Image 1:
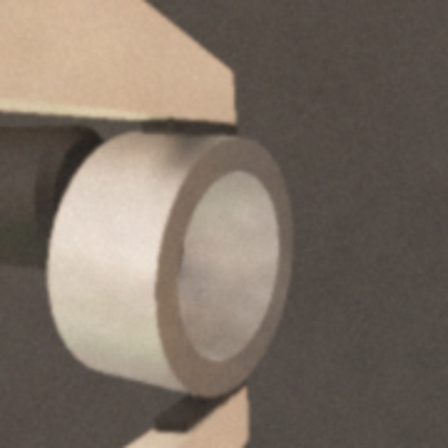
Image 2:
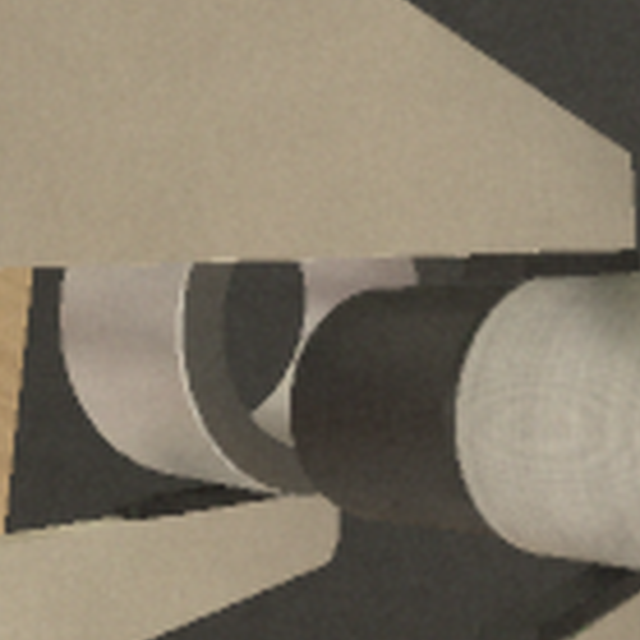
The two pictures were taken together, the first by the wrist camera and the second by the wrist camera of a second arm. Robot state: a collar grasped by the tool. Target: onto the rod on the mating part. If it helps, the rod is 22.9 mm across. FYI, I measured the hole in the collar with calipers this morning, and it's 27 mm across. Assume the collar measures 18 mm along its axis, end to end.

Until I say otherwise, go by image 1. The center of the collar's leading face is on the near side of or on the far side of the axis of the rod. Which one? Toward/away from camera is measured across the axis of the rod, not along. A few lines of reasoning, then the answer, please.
Image 1: leading end at [134, 250], rod at [91, 197]
Image 2: leading end at [328, 318], rod at [375, 401]
Let g be the gap along the axis, d the offset away from image 1's camera, and s the offset downward in image 1
s ≈ 8.2 mm
In image 1 it looks 6.7 mm out along the axis: 0.83 g + 0.56 d - 0.02 s = 6.7
In image 2 it looks 5.4 mm out along the axis: 0.61 g - 0.77 d + 0.2 s = 5.4
Solving: g = 7.5 mm, d = 1.1 mm
Answer: Far side
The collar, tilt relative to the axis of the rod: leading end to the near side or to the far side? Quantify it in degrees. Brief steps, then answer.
If it were straight, the collar would be seen about 59° from end-on
It's seen about 52° from end-on
Its rear end leans 59 - 52 = 7° to the near side, so its leading end points to the far side
Answer: 7 deg to the far side
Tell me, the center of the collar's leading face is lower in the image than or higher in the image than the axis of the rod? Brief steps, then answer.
Leading end at [134, 250], rod at [91, 197]
Gap along the axis ≈ 7.5 mm
Pushed straight on, it lands at [92, 249]
Its miss has a component of 52.1 px toward the bottom of the picture
Scale that way ≈ 6.35 px/mm
Offset = 52.1 / 6.35 = 8.2 mm
Answer: Lower
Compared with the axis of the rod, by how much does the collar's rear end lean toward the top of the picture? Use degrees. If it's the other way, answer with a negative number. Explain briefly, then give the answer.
Leading end at [134, 250]
10 mm back along its center line: [187, 258]
If it were straight, that would be at [191, 252]
The difference has a component of 5.6 px toward the bottom of the picture
At about 6.74 px/mm, that's 5.6 / 6.74 = 0.8 mm
Its rear end leans asin(0.8 / 10) = 5° that way, so its leading end points toward the top of the picture
Answer: -5
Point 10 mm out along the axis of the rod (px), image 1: [146, 197]
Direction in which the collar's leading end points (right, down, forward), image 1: [-0.87, -0.06, 0.48]
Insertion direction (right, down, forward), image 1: [-0.93, 0.01, 0.37]
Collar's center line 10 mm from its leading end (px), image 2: [262, 312]
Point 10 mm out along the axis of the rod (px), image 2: [315, 397]
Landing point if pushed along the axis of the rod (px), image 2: [374, 318]
